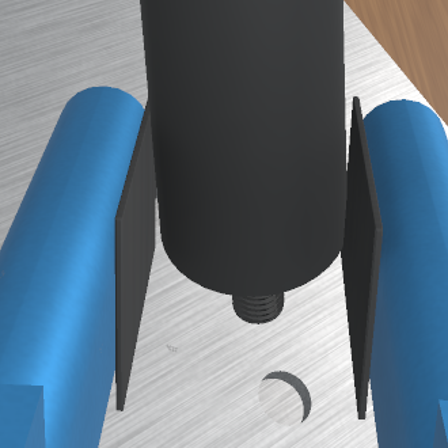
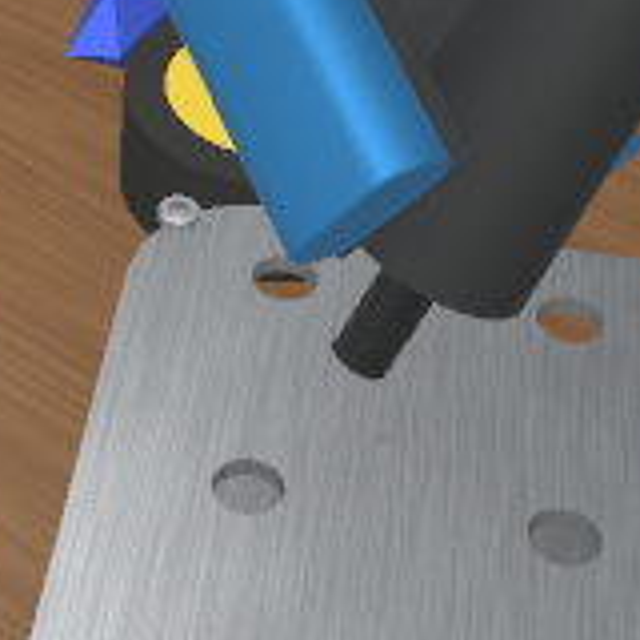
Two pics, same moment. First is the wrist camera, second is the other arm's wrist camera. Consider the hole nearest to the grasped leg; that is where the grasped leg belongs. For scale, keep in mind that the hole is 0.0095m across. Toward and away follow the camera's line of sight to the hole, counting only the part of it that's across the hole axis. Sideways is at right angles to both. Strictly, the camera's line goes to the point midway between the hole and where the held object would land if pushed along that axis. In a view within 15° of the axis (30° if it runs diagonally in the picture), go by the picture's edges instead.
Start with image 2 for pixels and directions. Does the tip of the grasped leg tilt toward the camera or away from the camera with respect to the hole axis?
toward

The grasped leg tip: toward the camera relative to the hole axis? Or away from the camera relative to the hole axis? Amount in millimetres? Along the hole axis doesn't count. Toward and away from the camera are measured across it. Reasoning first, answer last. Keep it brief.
Image 2: tip at [358, 360], hole at [248, 486]
Image 1: tip at [258, 304], hole at [285, 398]
Let g be the gap along the axis, d the offset away from image 2's camera, and s the offset to the right in image 2
s ≈ 12.0 mm
In image 2 it looks 17.0 mm out along the axis: 0.68 g + 0.73 d - 0.02 s = 17.0
In image 1 it looks 6.7 mm out along the axis: 0.57 g - 0.82 d + 0.11 s = 6.7
Solving: g = 18.6 mm, d = 6.3 mm
=> away, 6.3 mm

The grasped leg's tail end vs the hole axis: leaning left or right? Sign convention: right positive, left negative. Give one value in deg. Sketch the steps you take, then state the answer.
Tip at [358, 360]
50 mm back along its center line: [567, 40]
If it were straight, that would be at [402, 39]
The difference has a component of 170.2 px right
At about 8.8 px/mm, that's 170.2 / 8.8 = 19.3 mm
Its tail end leans asin(19.3 / 50) = 23° that way, so its tip points left
=> 23
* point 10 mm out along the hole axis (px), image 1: [310, 372]
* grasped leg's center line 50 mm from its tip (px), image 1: [244, 48]
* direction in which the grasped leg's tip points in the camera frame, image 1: [0.02, 0.73, 0.68]
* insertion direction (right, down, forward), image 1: [-0.41, 0.57, 0.71]
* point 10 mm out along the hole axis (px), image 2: [253, 431]
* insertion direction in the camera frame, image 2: [-0.03, 0.80, 0.59]
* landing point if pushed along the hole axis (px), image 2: [344, 463]
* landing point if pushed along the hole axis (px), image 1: [213, 357]

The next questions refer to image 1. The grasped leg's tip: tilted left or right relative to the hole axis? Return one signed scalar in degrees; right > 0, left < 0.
25

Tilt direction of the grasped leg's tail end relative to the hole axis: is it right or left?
left
